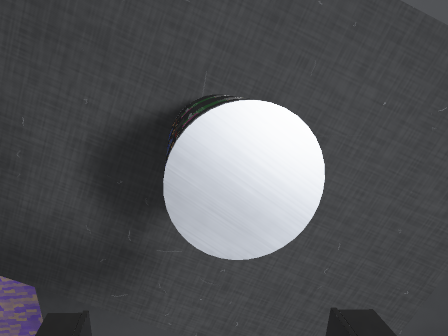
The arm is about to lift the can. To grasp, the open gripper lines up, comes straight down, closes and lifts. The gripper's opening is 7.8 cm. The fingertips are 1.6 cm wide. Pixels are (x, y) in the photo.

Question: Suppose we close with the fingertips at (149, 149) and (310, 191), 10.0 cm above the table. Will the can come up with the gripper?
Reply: Yes.
